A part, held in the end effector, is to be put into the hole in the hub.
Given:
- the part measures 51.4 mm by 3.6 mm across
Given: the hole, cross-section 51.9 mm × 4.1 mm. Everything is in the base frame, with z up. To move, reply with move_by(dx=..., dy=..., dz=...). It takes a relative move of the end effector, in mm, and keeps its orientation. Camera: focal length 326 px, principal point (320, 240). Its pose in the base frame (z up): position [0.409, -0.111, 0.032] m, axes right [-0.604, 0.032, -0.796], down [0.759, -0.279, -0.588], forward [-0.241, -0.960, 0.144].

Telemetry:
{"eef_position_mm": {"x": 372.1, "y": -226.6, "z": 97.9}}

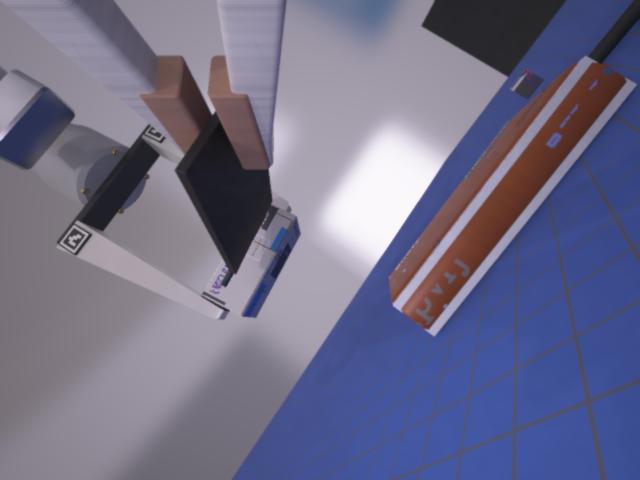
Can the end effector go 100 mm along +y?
move_by(dx=0.0, dy=100.0, dz=0.0)
